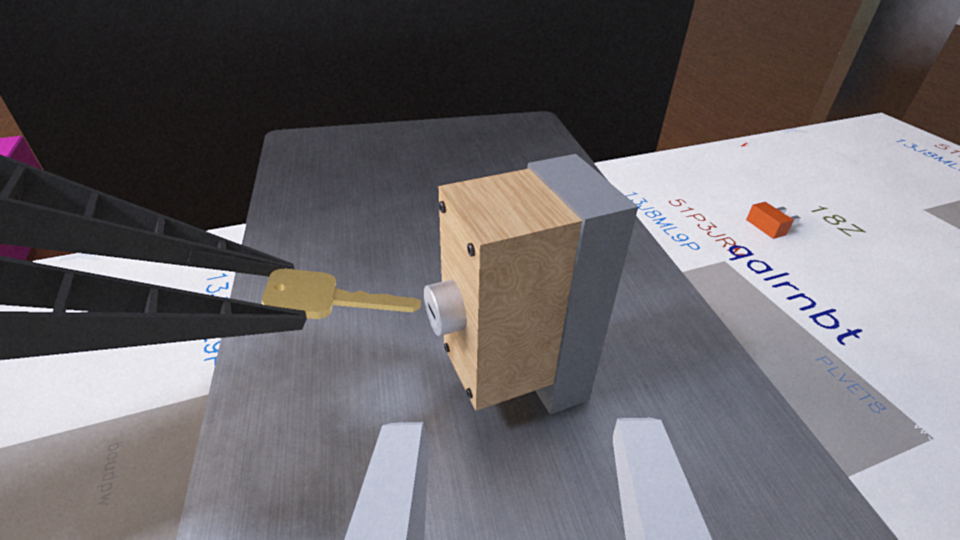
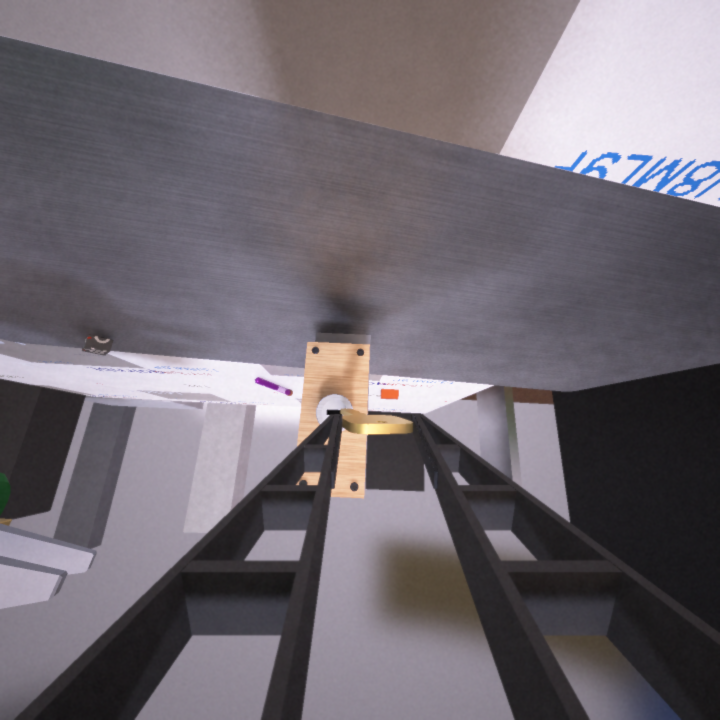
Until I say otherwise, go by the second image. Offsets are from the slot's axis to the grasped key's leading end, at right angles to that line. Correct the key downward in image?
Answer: Yes
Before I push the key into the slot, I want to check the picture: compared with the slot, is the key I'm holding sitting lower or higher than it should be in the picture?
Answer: higher
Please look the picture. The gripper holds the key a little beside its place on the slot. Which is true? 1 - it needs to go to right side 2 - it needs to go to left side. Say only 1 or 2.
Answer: 2
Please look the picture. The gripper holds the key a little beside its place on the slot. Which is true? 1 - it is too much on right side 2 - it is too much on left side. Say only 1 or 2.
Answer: 1
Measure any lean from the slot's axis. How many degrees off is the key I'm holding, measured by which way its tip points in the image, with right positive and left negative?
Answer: -16.2°
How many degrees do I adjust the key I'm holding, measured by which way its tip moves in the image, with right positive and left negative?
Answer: 16.2°
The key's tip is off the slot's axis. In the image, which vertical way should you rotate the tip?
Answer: Down
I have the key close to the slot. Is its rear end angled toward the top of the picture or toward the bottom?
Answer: Bottom
